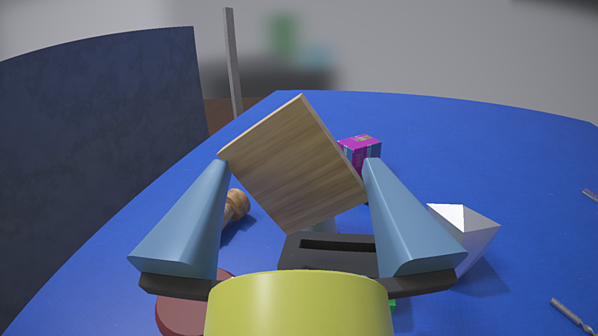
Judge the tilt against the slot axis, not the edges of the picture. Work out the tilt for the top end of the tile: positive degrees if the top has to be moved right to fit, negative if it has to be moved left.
+32.6°
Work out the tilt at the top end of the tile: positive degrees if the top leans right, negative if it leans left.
-32.6°
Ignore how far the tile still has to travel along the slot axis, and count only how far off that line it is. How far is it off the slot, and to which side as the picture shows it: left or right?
8 mm to the left
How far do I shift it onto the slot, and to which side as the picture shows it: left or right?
8 mm to the right
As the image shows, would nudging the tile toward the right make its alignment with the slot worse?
No
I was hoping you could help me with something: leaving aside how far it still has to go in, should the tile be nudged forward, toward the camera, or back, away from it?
back
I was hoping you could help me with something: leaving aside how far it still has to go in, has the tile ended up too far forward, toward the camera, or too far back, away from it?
forward
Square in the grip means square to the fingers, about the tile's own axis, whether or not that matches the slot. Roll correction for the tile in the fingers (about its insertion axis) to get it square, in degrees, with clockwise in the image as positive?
-13.3°
